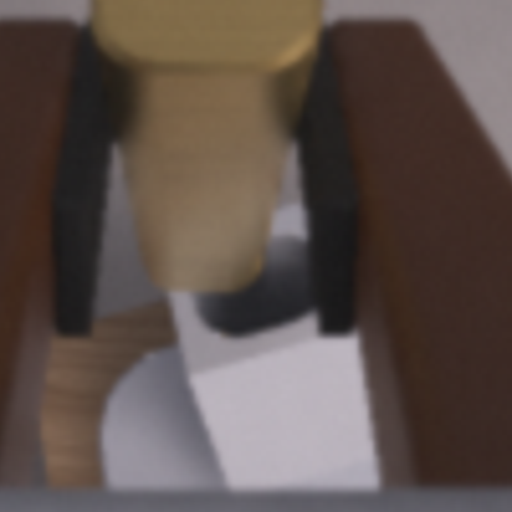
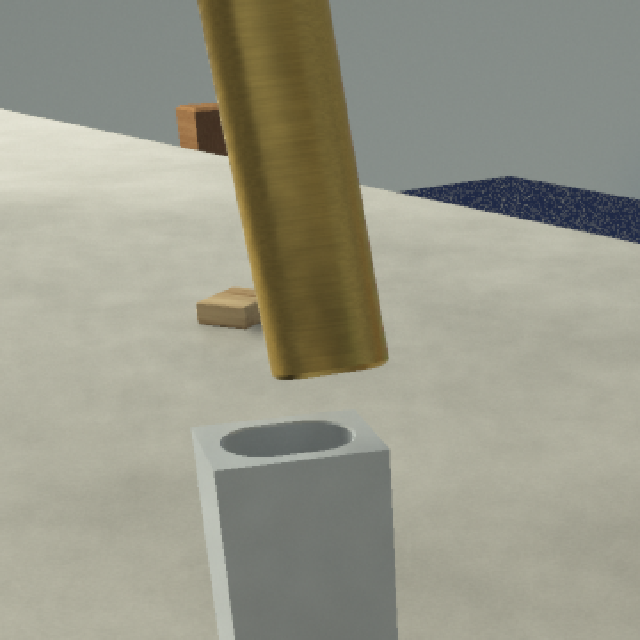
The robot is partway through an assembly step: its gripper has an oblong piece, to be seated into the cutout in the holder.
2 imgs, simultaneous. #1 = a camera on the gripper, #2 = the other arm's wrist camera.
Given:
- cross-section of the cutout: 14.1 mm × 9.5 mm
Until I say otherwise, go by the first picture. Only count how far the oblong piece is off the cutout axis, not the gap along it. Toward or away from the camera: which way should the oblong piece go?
Toward the camera
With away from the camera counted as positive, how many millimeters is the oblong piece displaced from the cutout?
1.8 mm
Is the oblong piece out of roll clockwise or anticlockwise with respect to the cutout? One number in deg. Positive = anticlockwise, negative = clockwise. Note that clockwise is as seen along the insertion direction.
-14
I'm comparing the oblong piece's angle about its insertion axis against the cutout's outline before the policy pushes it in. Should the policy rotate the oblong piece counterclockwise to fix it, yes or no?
Yes.
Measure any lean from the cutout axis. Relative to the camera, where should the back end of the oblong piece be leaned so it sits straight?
Away from the camera
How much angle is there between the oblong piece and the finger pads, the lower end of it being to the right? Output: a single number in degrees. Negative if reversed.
0
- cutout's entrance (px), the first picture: (259, 282)
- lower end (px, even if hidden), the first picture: (202, 251)
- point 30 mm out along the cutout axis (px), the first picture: (229, 150)
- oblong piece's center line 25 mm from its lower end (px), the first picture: (203, 199)
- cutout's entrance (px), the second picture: (288, 438)
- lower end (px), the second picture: (331, 372)
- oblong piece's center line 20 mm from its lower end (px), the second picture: (294, 167)
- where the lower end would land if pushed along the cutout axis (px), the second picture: (336, 438)
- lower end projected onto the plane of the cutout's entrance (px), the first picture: (210, 279)
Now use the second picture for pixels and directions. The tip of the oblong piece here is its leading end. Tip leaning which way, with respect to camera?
Toward the camera.
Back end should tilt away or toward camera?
toward
